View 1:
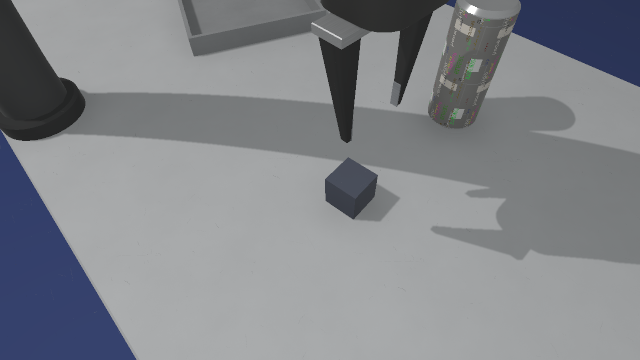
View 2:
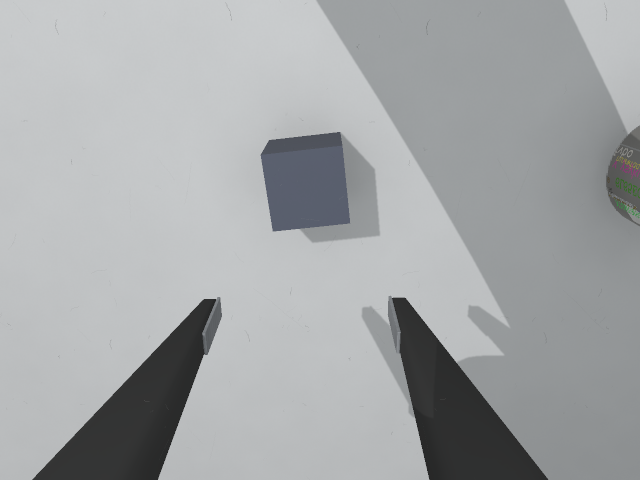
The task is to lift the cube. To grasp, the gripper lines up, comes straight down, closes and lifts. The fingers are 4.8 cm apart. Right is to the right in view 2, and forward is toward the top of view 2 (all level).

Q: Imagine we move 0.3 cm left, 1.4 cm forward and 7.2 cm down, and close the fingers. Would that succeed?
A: No.

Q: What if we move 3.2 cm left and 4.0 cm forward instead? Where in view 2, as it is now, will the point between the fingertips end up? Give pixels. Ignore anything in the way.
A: (177, 167)

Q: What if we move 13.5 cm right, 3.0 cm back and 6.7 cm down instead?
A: (625, 295)
